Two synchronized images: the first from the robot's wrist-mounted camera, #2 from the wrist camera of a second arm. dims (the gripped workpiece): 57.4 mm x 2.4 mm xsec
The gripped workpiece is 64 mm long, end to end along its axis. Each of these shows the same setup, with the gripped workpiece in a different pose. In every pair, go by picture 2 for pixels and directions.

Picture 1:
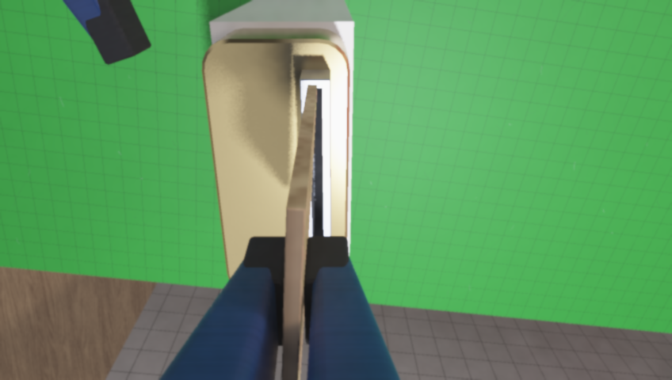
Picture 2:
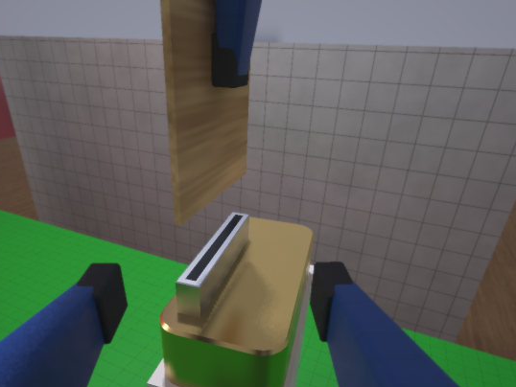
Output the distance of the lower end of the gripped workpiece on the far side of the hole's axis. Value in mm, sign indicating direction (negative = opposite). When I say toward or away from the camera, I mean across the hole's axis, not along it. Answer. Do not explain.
-8
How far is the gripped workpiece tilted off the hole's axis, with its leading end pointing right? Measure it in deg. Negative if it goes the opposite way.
0
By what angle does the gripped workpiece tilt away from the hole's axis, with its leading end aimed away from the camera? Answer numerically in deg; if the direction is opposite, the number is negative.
0
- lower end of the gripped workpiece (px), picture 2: x=216, y=194
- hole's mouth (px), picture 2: x=219, y=241
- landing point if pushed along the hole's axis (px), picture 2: x=216, y=251
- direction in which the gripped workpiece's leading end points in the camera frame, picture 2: [-0.04, 0.89, 0.45]

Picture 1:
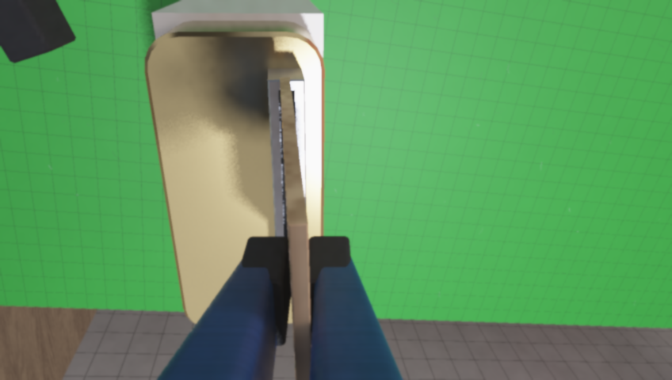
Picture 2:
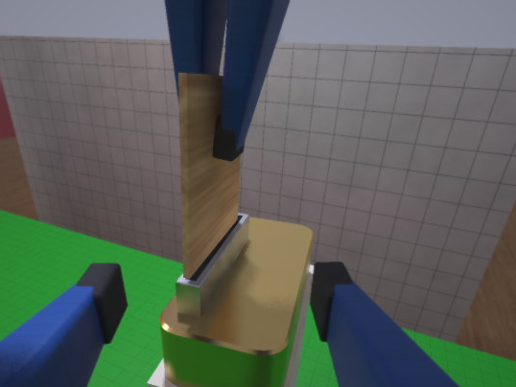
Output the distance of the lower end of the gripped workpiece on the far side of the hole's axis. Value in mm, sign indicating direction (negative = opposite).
-5
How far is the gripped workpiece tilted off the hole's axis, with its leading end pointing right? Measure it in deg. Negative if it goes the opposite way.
-1
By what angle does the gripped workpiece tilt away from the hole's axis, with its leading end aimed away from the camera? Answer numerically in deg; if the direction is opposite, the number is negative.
-3
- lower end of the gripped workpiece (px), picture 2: x=215, y=243
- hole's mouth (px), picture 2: x=219, y=241
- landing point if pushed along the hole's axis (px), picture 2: x=215, y=247
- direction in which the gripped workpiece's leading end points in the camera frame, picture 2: [-0.05, 0.91, 0.40]

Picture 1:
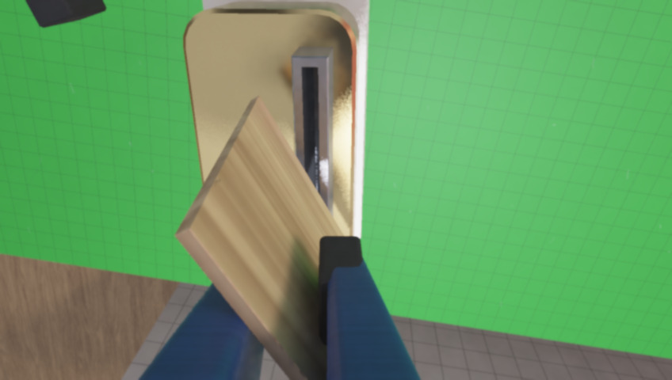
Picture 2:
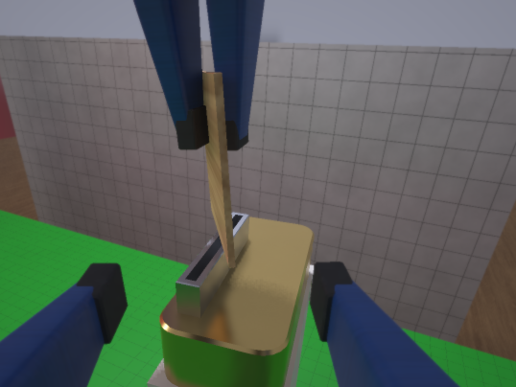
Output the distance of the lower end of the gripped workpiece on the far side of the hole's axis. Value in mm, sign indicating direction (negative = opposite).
+3
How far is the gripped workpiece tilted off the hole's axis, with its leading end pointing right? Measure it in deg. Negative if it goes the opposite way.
+5
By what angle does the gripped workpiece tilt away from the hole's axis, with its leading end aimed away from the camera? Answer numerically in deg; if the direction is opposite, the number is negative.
-2
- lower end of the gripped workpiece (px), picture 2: x=221, y=233
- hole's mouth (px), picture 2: x=219, y=241
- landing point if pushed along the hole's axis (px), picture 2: x=221, y=239
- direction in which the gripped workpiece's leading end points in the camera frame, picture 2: [0.05, 0.90, 0.43]

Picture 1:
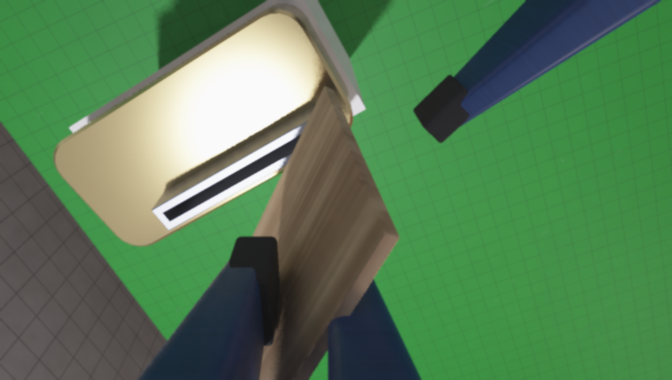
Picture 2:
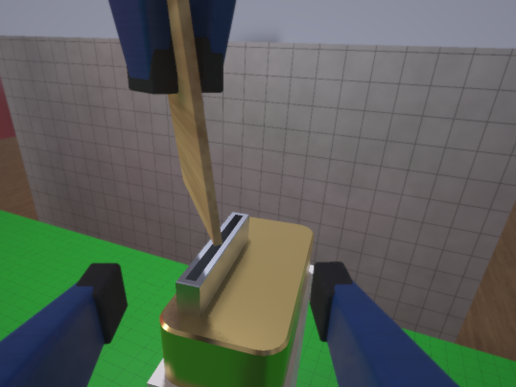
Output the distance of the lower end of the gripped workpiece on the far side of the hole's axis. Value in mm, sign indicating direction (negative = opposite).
-17
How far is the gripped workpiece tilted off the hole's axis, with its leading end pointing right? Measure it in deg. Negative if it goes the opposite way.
+7
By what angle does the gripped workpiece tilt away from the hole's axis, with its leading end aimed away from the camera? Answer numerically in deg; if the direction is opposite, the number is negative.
+1
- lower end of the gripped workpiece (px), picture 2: x=199, y=206
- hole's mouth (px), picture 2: x=219, y=241
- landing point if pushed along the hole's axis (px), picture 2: x=200, y=263
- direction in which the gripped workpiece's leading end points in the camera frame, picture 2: [0.09, 0.87, 0.48]
